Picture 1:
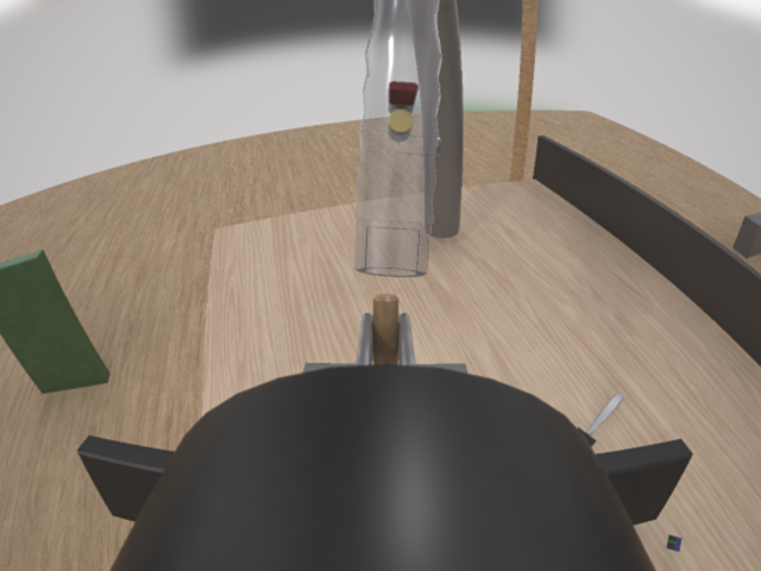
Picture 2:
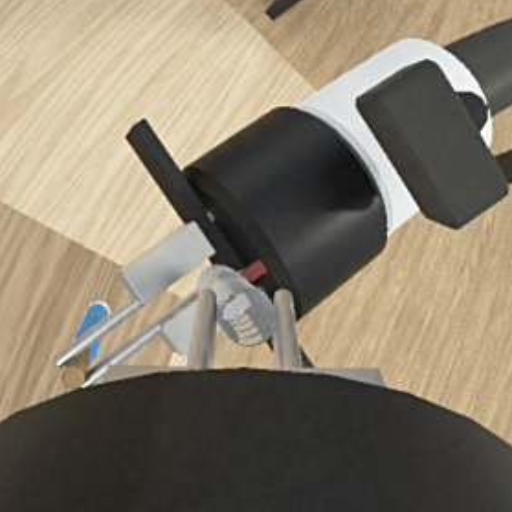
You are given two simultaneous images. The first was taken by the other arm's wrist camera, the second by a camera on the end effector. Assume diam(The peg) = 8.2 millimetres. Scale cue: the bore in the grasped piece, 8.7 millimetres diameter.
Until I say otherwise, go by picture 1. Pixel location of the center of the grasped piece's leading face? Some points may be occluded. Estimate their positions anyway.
(390, 271)
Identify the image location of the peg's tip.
(385, 295)
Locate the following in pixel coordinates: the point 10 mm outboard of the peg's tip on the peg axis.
(386, 263)
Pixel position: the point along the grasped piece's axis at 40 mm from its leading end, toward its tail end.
(404, 40)
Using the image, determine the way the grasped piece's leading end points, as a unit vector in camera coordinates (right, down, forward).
[-0.06, 0.99, 0.16]
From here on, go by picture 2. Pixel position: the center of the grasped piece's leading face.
(216, 283)
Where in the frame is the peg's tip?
(72, 378)
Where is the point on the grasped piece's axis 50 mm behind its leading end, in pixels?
(233, 301)
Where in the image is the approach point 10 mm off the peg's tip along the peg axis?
(69, 387)
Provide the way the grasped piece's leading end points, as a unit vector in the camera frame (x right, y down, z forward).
[-0.15, -0.08, 0.99]
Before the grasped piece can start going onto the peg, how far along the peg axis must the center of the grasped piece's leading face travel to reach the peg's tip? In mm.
14.5 mm
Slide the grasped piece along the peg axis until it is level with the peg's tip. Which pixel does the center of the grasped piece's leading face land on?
(211, 277)
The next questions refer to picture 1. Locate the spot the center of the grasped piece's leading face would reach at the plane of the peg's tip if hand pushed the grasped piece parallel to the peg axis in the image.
(390, 355)
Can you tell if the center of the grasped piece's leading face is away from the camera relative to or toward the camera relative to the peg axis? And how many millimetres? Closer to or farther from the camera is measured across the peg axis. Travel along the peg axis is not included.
toward, 60.2 mm
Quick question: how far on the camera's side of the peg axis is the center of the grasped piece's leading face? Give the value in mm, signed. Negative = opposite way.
60.2
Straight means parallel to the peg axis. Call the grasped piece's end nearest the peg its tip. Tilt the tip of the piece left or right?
Right
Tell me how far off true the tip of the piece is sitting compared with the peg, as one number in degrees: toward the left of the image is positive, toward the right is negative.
3°
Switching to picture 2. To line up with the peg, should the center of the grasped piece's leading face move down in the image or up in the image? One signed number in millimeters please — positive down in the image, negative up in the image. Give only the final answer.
34.3
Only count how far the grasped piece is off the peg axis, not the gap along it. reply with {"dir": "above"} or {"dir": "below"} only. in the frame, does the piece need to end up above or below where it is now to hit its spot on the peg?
{"dir": "below"}
